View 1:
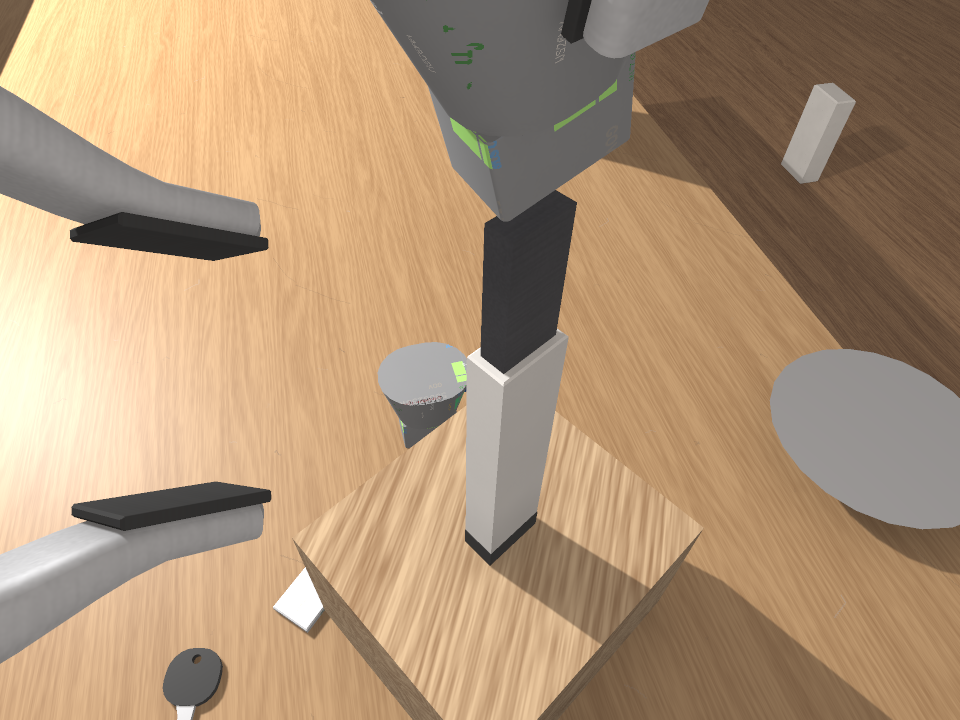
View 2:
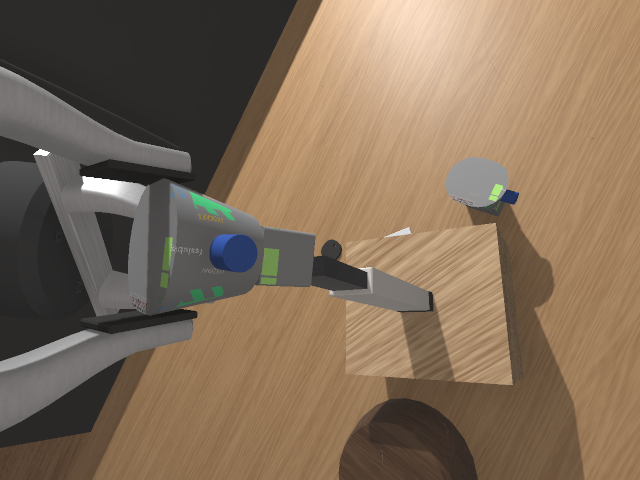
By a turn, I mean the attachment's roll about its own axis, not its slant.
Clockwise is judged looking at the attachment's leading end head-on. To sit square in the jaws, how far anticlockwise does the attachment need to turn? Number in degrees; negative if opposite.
-2.0
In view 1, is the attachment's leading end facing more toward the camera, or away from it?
Away
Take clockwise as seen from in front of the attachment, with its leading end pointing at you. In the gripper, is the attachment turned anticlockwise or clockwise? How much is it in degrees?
Anticlockwise, 2.0°
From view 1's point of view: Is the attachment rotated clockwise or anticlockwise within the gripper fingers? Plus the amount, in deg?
Clockwise, 2.0°
